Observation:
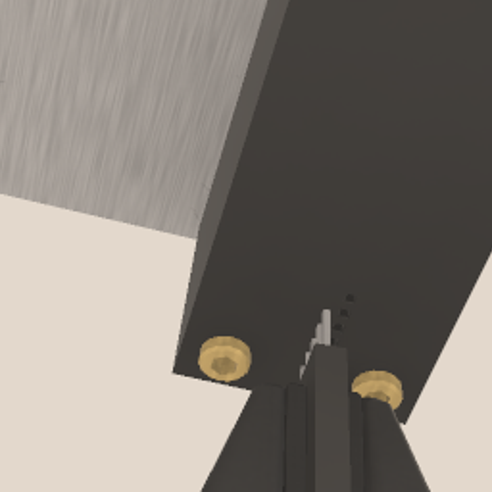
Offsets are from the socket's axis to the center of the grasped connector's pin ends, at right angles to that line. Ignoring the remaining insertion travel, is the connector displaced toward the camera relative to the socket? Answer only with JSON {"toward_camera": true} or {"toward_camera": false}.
{"toward_camera": true}

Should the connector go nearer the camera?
No

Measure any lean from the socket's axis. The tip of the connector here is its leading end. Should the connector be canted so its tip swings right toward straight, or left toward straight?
Right

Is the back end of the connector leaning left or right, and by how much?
Right, 2°

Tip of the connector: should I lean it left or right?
Right.

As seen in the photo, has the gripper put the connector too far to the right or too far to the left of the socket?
It has put it too far to the left.

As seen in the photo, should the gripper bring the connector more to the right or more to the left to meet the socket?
It should bring it more to the right.

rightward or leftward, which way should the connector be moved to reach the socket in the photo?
rightward

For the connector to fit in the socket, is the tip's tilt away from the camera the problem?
No
